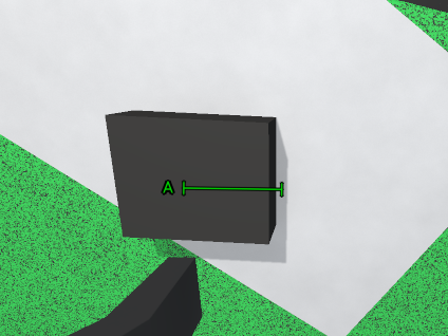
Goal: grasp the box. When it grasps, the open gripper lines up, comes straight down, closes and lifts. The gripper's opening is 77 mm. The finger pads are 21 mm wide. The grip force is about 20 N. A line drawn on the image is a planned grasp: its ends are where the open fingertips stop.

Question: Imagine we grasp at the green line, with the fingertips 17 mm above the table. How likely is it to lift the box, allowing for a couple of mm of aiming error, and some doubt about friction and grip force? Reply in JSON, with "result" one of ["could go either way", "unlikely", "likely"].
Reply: {"result": "unlikely"}
